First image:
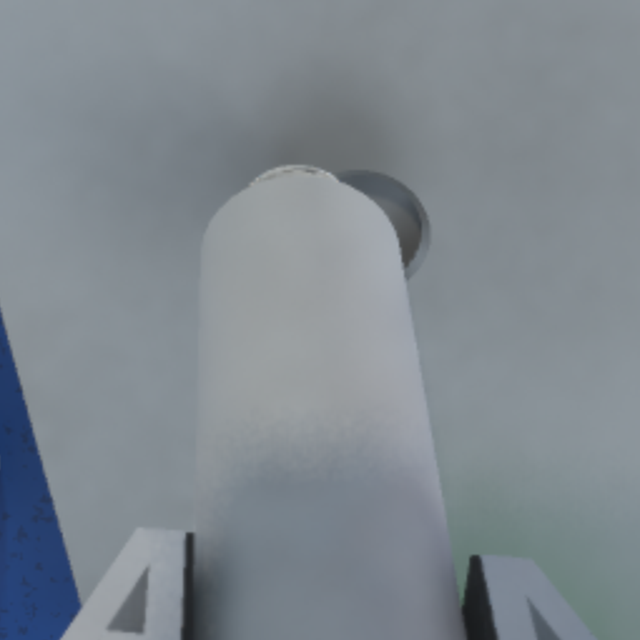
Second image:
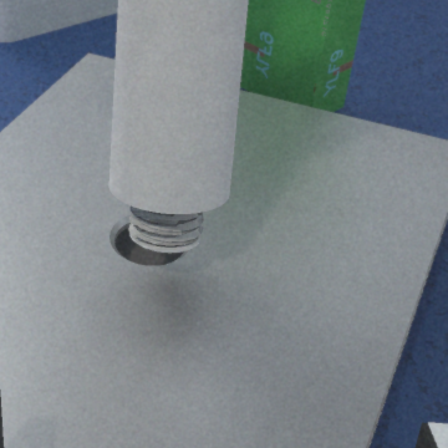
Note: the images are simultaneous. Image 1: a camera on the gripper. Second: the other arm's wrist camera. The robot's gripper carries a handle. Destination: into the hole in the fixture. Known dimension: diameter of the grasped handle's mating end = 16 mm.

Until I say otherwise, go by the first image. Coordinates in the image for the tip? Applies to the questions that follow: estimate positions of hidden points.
[295, 211]

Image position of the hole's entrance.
[360, 232]

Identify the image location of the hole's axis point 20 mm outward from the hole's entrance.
[352, 287]

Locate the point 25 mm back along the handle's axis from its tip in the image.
[303, 319]

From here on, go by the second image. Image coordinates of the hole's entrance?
[150, 238]

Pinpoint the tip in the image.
[164, 236]

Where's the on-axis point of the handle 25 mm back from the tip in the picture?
[172, 129]

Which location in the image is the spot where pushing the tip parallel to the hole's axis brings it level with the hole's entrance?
[162, 267]

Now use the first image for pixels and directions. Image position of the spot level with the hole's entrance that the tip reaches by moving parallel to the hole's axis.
[301, 189]

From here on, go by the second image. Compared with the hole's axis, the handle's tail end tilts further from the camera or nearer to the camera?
further

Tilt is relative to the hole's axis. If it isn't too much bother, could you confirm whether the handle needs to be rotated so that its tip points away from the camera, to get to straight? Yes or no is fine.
Yes

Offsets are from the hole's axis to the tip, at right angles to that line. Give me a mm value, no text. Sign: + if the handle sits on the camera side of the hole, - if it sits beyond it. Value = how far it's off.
10

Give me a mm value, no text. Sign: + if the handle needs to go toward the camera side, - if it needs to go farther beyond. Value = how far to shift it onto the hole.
-10
